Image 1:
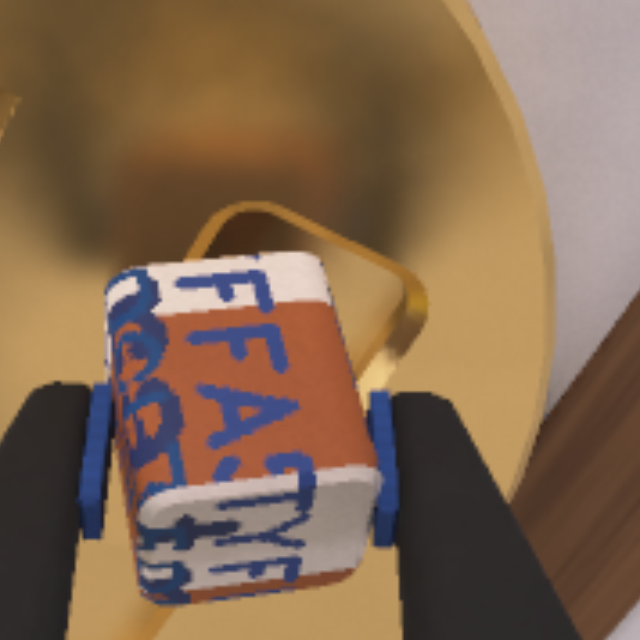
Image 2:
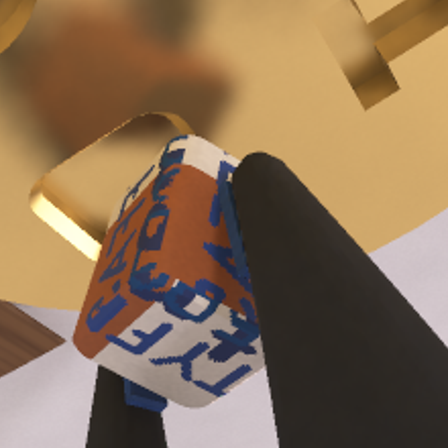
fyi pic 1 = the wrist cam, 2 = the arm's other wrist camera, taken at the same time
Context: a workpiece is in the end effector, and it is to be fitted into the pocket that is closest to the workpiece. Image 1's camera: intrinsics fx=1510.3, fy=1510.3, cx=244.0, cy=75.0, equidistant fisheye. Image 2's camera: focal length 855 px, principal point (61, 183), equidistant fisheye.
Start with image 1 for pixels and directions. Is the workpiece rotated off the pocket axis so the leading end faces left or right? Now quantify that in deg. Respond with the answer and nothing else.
Left, 9°
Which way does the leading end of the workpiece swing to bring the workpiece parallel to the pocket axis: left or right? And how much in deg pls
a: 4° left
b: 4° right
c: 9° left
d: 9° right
d
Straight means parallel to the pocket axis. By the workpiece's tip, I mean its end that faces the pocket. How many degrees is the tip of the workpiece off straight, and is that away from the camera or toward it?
23°, toward the camera
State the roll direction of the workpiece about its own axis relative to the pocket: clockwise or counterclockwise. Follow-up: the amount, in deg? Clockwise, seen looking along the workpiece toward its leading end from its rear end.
Counterclockwise, 28°
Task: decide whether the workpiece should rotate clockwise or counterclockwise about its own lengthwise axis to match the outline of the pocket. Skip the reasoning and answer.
Clockwise
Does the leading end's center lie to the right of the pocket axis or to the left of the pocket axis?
Left
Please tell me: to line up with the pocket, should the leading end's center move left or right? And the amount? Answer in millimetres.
Right, 7 mm
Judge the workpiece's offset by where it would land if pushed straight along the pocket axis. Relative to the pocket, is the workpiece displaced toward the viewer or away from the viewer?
Toward the viewer
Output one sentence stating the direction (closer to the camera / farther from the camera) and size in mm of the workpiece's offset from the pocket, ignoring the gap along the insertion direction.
The workpiece is 6 mm closer to the camera.
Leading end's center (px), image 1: (210, 321)
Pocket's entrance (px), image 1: (280, 333)
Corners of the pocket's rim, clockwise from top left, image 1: (239, 205), (424, 296), (317, 450), (138, 368)
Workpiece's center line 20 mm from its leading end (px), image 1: (249, 502)
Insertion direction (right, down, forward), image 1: [-0.01, -0.35, 0.94]
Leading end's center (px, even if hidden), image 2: (206, 204)
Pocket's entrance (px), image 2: (134, 194)
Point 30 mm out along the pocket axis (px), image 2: (190, 372)
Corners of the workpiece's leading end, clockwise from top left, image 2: (185, 129), (302, 200), (223, 270), (115, 209)
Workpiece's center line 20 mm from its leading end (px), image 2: (181, 321)
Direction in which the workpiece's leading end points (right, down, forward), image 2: [0.26, -0.67, 0.69]
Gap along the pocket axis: 7 mm
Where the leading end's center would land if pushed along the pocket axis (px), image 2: (192, 168)
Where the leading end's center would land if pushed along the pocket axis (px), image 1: (210, 284)
